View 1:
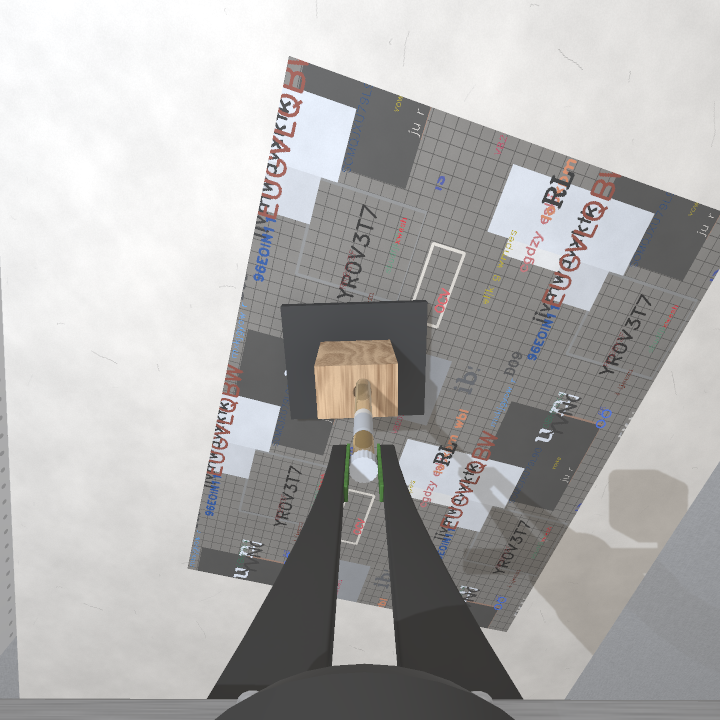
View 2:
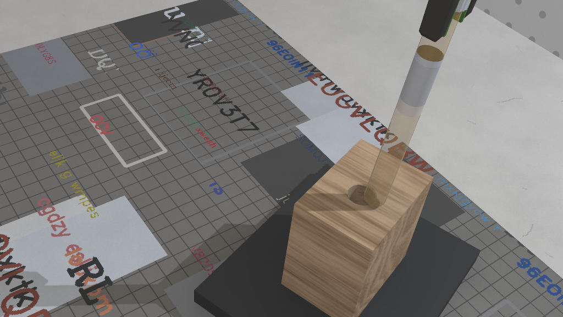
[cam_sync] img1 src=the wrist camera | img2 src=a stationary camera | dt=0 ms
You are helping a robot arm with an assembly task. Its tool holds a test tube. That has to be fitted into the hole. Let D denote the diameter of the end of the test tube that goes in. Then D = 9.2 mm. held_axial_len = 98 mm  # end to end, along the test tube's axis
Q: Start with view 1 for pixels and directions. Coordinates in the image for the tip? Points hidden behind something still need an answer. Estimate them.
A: [363, 384]

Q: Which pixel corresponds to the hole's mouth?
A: [362, 392]

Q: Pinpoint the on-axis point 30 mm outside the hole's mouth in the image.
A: [363, 414]

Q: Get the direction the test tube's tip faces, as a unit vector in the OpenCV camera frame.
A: [0.01, -0.28, 0.96]

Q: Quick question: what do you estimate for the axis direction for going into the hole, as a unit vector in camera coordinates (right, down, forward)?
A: [-0.02, -0.33, 0.94]

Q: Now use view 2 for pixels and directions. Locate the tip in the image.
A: [374, 199]

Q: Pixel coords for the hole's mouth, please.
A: [361, 194]

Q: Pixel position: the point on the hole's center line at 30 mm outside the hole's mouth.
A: [375, 140]

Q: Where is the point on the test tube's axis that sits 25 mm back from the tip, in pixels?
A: [391, 155]

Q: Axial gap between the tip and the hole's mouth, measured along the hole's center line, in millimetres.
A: 2 mm

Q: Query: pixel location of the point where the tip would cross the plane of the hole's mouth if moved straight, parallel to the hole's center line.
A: [373, 202]

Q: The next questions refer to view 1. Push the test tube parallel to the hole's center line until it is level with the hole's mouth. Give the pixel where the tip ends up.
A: [363, 383]

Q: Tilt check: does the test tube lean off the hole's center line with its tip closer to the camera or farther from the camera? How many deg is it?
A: 3° farther

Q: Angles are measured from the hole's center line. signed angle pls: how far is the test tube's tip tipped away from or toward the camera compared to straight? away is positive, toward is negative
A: +3°

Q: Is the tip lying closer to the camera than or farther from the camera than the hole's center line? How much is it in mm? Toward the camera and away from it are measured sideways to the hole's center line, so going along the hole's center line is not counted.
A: 6 mm closer

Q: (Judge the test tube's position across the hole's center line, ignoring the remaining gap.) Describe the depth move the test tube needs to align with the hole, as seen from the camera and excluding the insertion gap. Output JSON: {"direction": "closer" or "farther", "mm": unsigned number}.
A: {"direction": "farther", "mm": 6}

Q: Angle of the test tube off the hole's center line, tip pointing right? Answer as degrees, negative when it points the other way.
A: 1

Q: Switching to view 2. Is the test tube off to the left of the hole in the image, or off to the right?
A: It's off to the right.

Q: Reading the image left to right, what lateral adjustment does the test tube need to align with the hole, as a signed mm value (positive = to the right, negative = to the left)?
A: -6 mm
